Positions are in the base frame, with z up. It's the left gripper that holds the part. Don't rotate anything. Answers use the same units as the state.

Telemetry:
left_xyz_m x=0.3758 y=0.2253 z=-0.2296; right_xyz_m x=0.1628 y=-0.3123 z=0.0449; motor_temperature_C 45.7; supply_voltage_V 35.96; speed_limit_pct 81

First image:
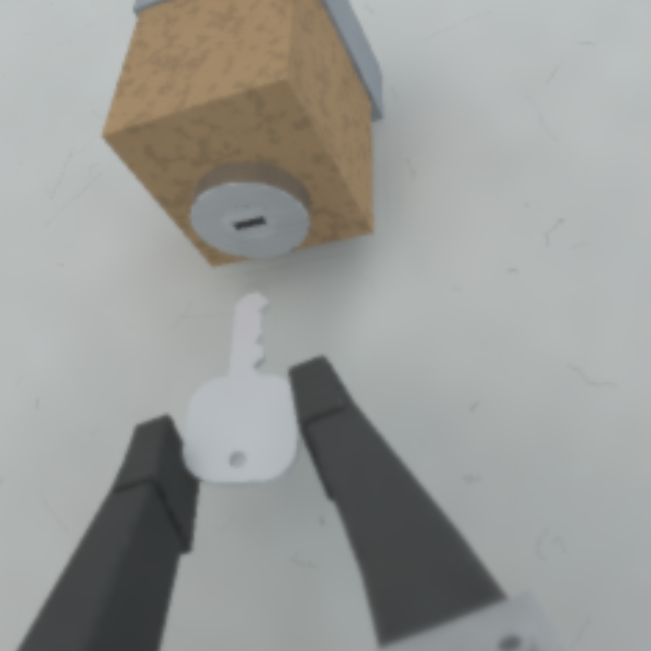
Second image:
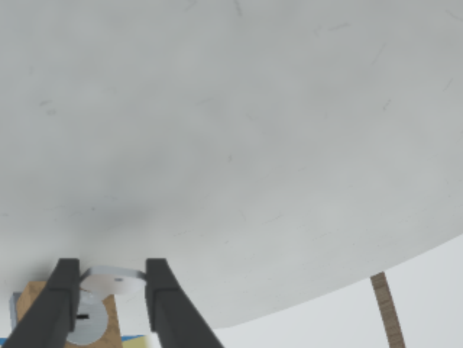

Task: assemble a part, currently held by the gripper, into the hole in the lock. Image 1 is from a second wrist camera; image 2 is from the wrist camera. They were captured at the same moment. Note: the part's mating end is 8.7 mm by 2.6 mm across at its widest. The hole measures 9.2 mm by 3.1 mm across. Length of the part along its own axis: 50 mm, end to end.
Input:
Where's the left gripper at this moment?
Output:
x=0.3758 y=0.2253 z=-0.2296
